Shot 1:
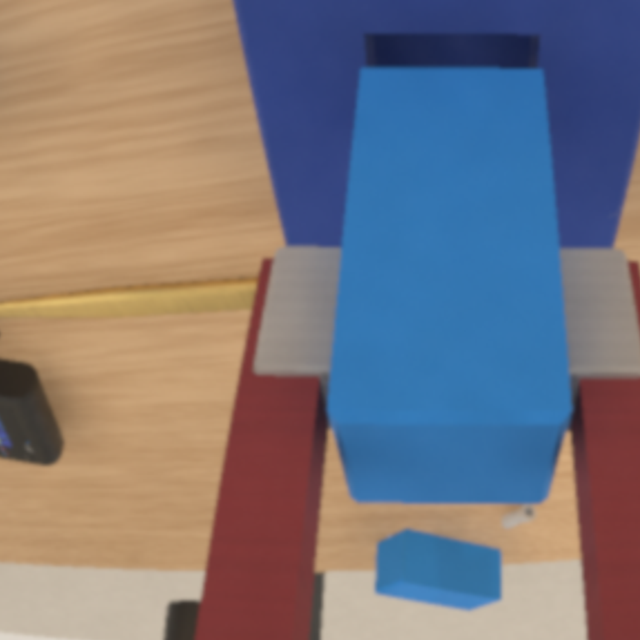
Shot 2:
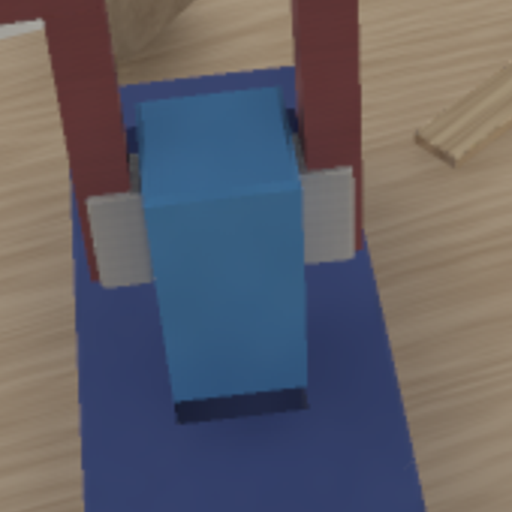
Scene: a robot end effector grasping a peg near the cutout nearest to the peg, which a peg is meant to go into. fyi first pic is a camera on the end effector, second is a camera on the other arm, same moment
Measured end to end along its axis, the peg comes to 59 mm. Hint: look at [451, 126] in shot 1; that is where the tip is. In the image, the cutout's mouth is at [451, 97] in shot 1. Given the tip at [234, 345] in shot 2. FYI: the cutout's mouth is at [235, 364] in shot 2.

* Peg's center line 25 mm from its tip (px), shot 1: [450, 250]
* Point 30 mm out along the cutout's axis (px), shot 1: [450, 240]
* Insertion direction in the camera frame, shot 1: [0.01, -0.81, 0.59]
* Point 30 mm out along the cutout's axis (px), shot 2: [227, 271]
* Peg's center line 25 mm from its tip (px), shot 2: [226, 265]
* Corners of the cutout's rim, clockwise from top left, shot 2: [166, 322], [291, 307], [308, 409], [176, 424]
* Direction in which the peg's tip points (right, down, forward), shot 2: [0.09, 0.61, 0.79]
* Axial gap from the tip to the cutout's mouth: 6.8 mm
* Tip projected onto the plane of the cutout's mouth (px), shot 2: [235, 365]
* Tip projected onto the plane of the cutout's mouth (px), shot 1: [451, 97]

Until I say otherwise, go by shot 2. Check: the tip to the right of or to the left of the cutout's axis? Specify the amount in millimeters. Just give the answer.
0.0 mm

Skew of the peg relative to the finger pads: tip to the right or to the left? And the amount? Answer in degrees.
0 deg
